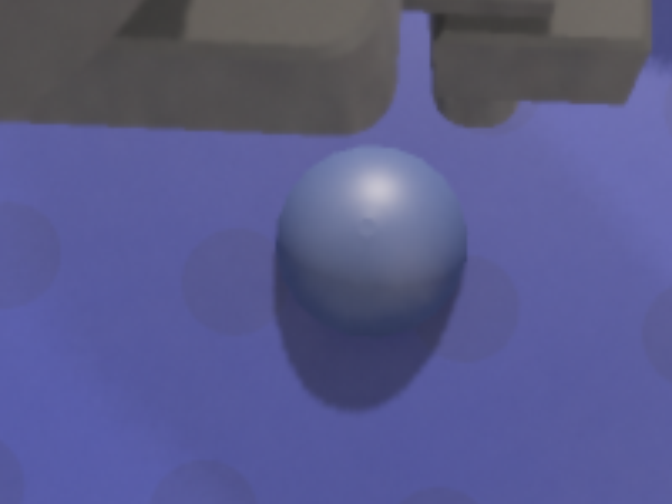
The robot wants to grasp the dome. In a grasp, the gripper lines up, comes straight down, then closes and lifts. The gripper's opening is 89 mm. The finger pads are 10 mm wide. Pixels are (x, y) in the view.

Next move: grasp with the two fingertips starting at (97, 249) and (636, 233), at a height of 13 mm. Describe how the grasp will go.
It slips out of the fingers as they lift.
